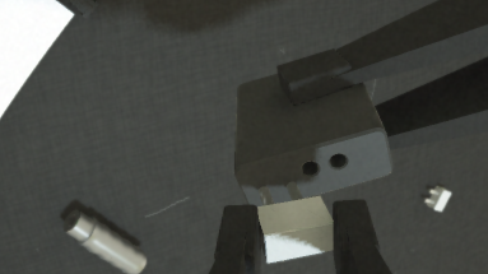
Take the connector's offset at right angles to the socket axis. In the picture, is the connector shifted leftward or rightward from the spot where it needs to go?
It's shifted leftward.
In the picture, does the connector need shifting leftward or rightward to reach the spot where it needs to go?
It needs shifting rightward.
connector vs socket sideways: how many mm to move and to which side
14 mm, right
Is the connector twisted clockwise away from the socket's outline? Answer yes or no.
Yes
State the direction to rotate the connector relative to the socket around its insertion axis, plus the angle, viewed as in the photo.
counterclockwise, 14°
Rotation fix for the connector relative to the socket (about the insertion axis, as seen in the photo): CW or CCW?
CCW
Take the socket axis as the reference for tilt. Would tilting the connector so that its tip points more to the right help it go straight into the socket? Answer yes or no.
yes
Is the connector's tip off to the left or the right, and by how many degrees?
The left, 10°
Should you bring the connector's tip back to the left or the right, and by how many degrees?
The right, 10°
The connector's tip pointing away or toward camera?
away
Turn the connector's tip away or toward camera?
toward
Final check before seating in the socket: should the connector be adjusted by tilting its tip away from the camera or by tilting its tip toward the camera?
It should be adjusted by tilting its tip 4° toward the camera.
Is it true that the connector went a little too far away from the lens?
Yes
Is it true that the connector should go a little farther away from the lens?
No
